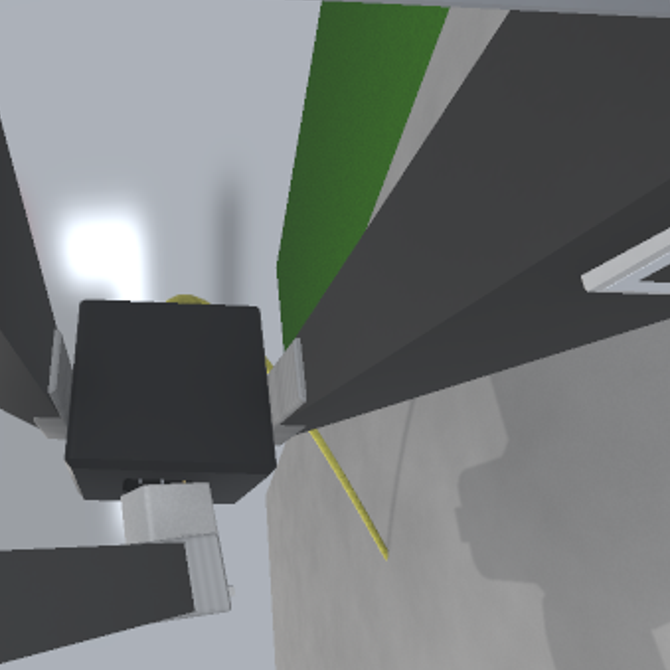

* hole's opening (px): (159, 486)
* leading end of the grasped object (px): (164, 489)
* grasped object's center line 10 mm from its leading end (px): (170, 530)
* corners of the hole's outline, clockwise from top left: (122, 478), (200, 480), (191, 493), (122, 491)
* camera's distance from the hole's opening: 11.6 cm
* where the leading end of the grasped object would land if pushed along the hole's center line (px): (164, 482)
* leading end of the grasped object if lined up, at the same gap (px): (159, 493)
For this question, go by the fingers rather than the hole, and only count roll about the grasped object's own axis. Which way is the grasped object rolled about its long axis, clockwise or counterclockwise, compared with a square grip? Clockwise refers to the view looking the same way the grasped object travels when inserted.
clockwise
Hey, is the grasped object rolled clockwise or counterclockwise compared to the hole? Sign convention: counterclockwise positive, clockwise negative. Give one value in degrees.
-24
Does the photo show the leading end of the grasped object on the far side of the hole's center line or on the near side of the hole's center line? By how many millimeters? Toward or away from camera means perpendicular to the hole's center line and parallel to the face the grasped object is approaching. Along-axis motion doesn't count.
Hard to tell from this view: somewhere between 9 mm to the near side and 1 mm to the far side. A closer look or another angle would help.
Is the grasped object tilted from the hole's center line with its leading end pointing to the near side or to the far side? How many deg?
4° to the near side
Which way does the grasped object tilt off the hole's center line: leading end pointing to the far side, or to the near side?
near side
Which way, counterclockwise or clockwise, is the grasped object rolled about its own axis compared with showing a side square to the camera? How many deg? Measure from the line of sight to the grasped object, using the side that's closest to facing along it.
31° clockwise
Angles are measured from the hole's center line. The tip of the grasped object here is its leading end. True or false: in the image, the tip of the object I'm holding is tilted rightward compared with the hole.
False
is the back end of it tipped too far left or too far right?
right
